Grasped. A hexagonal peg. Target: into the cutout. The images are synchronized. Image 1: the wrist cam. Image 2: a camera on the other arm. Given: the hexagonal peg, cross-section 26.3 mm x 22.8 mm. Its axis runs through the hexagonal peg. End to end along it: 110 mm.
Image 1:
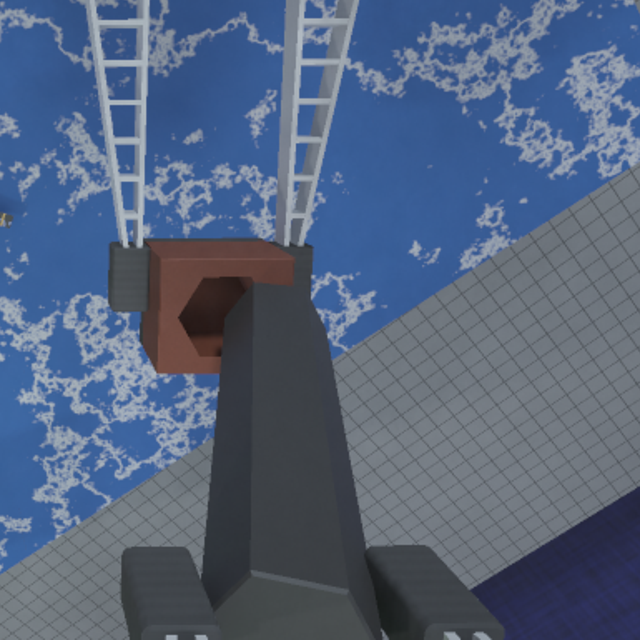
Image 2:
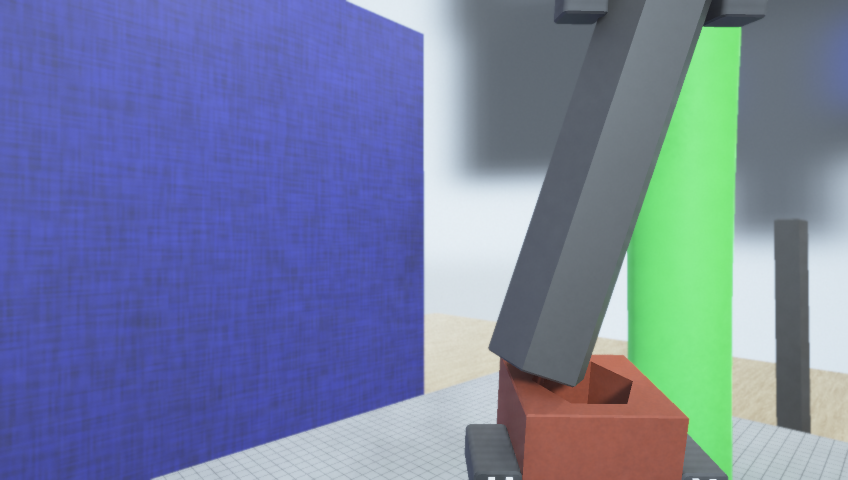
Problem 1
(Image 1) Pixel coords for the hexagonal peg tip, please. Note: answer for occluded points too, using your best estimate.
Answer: [274, 322]
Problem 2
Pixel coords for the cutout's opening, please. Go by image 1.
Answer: [225, 317]
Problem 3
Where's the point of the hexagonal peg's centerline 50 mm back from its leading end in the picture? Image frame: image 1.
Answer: [279, 421]
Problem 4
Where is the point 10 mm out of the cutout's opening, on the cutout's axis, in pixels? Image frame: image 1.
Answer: [236, 328]
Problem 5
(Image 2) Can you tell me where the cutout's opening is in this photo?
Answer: [582, 380]
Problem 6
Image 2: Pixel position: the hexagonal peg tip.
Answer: [535, 365]
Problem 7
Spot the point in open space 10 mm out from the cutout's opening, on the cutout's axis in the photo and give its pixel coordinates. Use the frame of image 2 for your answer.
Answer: [585, 344]
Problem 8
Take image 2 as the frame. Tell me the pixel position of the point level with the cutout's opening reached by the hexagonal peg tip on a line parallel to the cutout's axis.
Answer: [534, 379]
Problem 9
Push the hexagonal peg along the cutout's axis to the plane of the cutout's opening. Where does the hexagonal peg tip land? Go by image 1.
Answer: [269, 318]
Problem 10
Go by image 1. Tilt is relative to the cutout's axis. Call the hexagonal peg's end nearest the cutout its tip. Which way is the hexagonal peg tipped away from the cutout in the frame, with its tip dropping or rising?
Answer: rising
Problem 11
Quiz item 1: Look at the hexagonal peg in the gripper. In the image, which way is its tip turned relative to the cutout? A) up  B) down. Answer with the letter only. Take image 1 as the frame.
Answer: A
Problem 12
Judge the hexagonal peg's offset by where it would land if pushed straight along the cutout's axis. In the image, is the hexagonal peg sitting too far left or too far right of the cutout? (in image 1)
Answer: Right
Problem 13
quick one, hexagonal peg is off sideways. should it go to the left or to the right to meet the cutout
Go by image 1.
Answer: to the left
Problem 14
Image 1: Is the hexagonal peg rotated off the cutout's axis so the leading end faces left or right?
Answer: Right
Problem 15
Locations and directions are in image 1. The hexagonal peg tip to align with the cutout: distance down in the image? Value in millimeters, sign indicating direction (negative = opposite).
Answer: 0
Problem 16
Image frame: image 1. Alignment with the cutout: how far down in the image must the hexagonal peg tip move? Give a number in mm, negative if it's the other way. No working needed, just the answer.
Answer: 0
